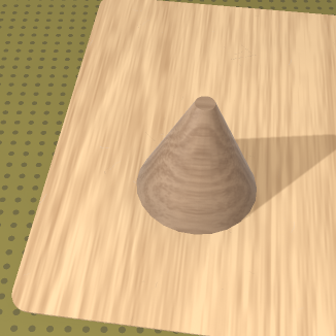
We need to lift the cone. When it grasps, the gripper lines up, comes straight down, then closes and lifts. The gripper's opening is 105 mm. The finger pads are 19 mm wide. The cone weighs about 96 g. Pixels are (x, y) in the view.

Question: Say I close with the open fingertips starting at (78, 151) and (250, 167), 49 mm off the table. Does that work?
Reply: No.
